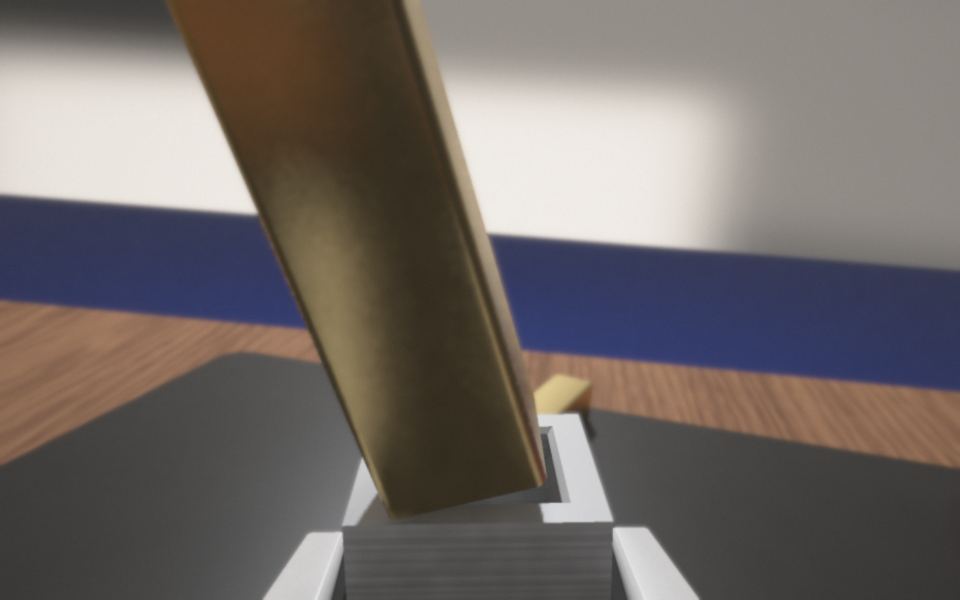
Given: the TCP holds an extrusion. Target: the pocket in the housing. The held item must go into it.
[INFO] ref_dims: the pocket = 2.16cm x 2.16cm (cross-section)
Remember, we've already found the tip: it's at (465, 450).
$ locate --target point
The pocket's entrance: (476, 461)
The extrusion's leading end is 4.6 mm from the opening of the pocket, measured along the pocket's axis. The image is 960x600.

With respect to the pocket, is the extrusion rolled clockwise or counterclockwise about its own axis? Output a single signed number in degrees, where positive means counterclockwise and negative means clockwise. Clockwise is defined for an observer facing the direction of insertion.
-0.8

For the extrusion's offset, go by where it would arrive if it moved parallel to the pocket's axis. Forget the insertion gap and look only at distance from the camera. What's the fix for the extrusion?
Move it away from the camera.

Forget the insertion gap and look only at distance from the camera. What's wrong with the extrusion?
Too close to the camera.

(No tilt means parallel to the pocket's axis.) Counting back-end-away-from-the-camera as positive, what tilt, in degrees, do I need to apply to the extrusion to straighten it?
12.6 degrees

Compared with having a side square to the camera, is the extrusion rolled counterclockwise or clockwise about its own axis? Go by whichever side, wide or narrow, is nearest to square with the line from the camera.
clockwise
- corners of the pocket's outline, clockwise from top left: (405, 430), (547, 428), (563, 499), (391, 502)
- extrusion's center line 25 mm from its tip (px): (407, 285)
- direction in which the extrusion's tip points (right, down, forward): [0.26, 0.85, 0.45]
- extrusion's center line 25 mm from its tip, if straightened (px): (462, 262)
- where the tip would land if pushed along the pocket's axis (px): (466, 482)
